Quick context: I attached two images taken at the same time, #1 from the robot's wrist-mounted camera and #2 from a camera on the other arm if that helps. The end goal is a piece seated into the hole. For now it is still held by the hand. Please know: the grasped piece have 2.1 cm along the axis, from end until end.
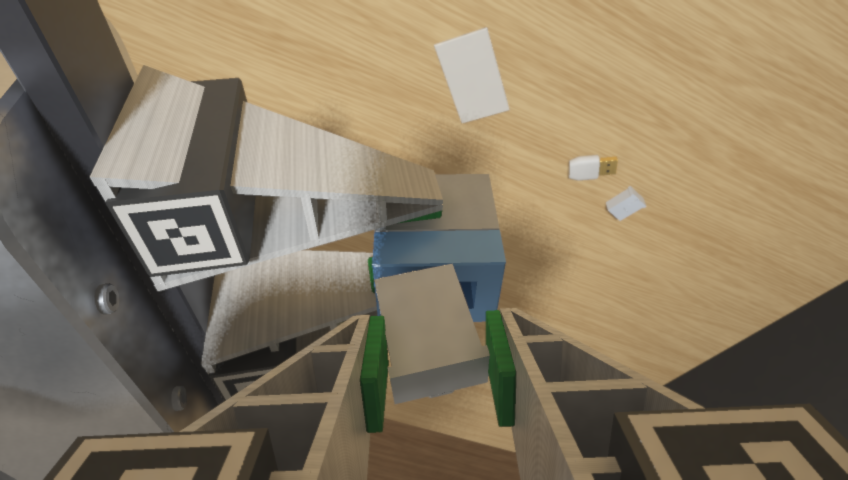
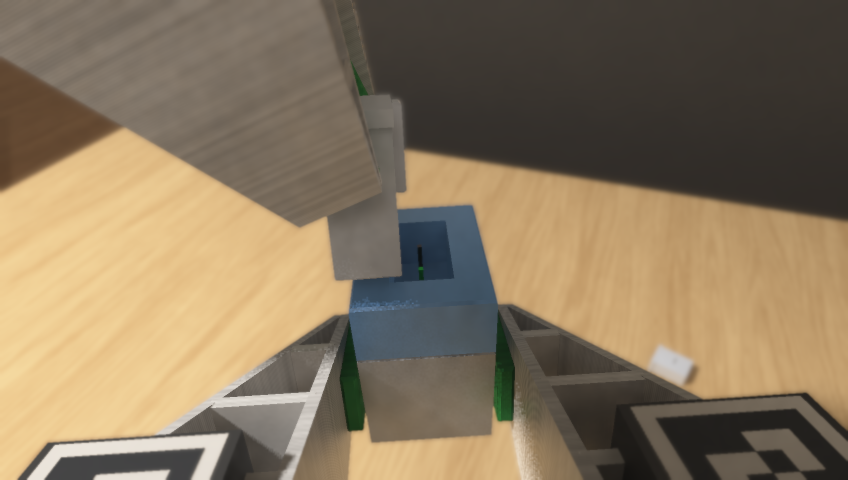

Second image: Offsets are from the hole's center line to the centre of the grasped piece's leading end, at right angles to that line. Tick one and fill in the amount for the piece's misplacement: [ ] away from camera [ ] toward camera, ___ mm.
Toward camera, 4 mm

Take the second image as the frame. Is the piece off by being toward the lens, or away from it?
Toward the lens, 4 mm.

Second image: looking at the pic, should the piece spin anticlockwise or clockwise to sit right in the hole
clockwise

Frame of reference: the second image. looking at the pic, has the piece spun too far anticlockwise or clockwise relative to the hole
anticlockwise

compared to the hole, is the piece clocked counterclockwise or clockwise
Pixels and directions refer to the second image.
counterclockwise

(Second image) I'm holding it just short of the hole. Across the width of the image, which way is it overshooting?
To the left.

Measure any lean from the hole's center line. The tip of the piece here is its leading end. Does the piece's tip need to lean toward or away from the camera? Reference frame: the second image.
It needs to lean away from the camera.

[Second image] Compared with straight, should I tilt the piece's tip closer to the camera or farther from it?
Farther from the camera.

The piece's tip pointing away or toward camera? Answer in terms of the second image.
toward
